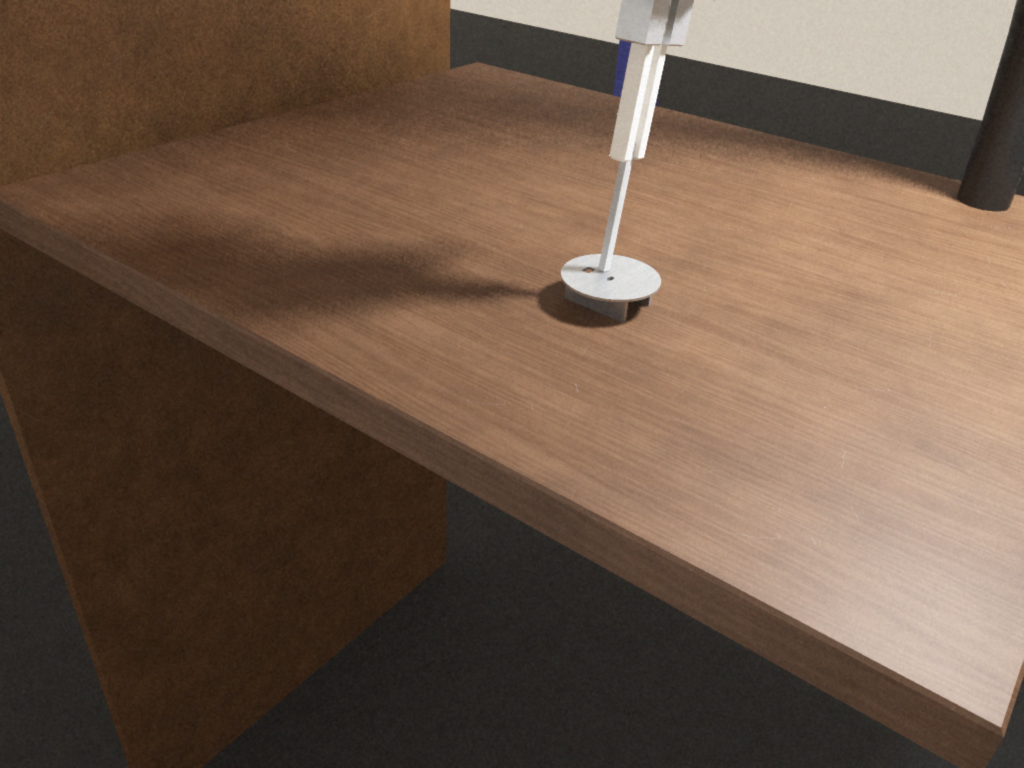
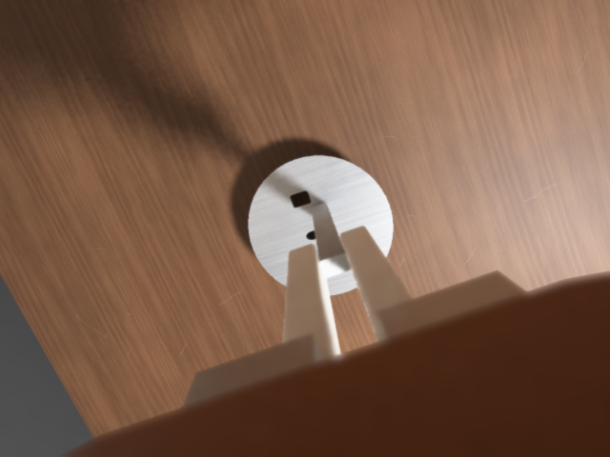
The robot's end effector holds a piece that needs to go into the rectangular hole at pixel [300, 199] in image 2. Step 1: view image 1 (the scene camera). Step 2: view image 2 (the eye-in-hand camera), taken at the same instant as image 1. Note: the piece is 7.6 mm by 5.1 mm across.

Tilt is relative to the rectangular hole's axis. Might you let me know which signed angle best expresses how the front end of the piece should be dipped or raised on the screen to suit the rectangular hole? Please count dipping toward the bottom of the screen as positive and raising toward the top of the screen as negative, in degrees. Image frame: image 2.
-3°
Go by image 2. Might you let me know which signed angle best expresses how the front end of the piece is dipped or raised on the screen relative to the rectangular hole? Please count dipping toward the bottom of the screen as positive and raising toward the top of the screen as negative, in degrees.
+3°
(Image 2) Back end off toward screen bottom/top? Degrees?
Toward screen top, 3°
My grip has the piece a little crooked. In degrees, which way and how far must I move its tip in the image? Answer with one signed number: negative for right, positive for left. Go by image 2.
-8°
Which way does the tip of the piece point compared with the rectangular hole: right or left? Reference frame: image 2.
Left
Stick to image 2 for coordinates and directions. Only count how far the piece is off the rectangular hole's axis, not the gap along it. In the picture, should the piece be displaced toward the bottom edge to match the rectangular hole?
No
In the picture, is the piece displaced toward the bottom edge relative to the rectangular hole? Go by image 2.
Yes
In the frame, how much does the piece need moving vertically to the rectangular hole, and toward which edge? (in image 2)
4.6 mm, toward the top edge
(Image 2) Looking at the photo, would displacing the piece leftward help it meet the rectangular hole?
Yes
